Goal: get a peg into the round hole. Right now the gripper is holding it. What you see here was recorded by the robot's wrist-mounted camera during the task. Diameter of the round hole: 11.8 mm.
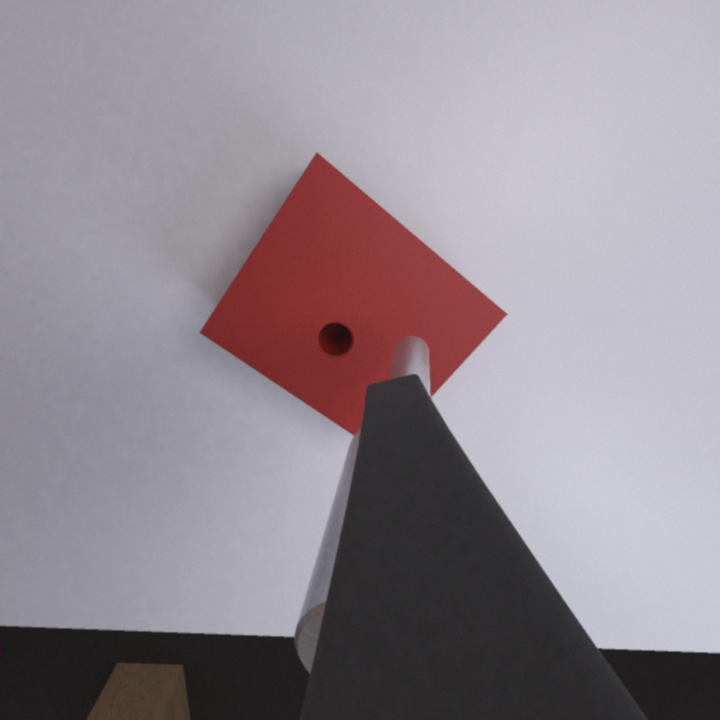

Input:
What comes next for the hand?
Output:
Swing the peg's rear end 10.0° right and 3.9° toward the camera, pivoting on its tip. Move the peg 23 mm left and 1 mm away from the camera. Then push it straight in.
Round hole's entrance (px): [334, 340]
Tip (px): [411, 352]
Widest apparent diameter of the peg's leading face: 34 px
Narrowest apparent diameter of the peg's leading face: 31 px
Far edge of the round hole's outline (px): [337, 356]
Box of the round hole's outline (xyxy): [317, 323, 352, 356]
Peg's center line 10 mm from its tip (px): [410, 367]
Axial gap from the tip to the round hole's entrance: 25 mm
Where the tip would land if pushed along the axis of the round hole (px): [401, 328]
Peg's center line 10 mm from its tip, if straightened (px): [417, 364]
